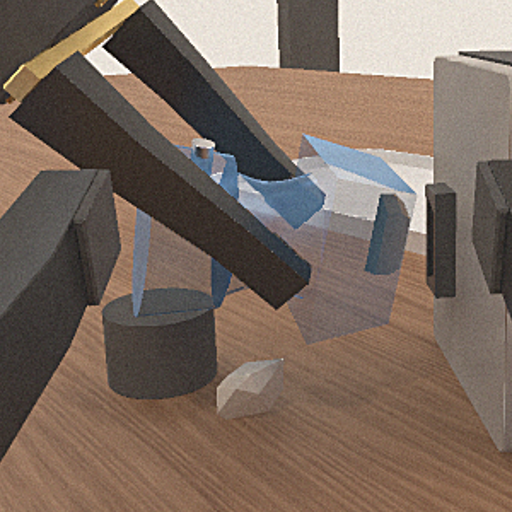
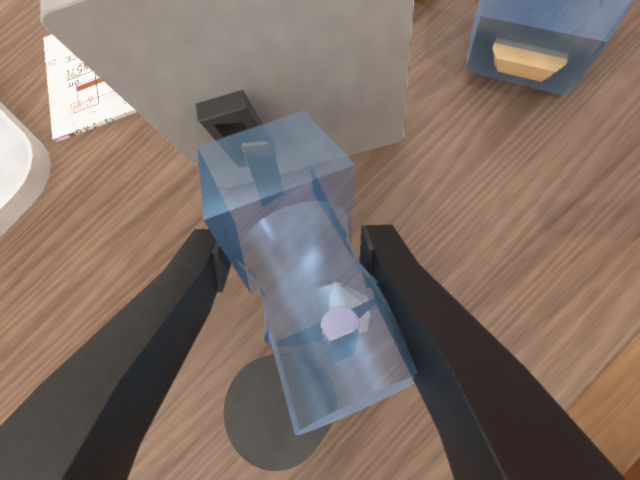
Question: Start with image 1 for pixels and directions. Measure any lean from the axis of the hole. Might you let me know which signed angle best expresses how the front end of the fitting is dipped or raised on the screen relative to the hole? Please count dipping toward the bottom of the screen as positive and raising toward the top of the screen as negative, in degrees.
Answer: +4.6°

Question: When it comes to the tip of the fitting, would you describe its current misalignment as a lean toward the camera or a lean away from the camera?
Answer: Away

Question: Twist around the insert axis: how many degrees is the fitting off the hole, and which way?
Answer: 10.1°, clockwise

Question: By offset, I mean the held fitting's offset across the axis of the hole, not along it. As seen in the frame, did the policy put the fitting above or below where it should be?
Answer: Above

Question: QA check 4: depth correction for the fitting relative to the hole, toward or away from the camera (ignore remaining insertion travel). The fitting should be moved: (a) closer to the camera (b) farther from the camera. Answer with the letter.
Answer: b

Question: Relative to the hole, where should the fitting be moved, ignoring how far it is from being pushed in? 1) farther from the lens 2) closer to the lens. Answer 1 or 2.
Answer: 1

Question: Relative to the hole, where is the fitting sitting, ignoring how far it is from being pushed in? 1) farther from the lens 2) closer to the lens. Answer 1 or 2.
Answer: 2
